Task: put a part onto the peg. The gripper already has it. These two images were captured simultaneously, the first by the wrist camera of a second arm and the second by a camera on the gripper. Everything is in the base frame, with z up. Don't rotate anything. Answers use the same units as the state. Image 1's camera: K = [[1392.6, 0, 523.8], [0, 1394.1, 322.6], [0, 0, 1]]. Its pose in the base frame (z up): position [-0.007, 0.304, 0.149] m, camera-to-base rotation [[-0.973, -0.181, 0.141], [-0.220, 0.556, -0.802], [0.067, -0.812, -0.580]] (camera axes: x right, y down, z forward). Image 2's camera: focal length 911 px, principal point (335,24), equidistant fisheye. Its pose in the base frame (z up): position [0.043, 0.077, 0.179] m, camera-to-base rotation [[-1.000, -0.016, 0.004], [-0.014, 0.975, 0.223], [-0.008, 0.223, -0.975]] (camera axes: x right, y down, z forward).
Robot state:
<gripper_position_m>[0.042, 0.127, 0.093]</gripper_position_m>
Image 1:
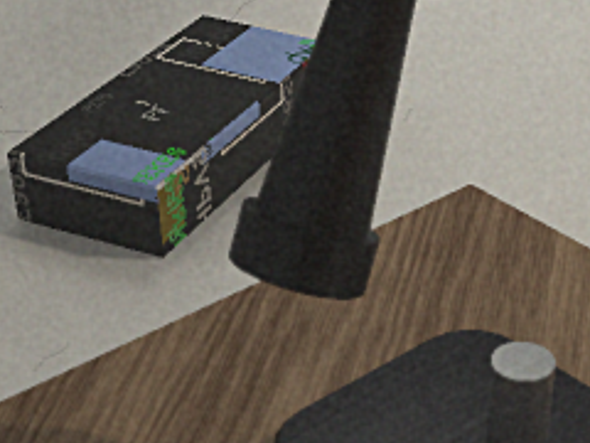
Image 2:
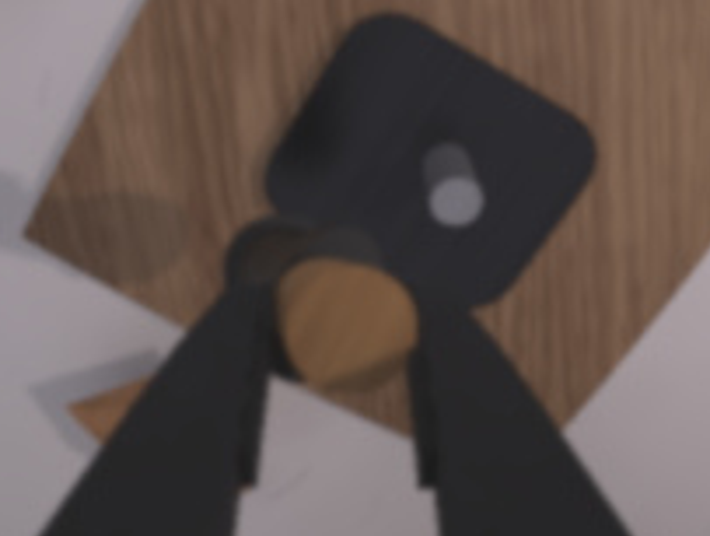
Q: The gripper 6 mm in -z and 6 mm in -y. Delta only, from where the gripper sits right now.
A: [0.000, -0.006, -0.006]
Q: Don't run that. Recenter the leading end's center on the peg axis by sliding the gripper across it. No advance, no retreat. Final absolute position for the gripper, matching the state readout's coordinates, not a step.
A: [0.010, 0.120, 0.093]
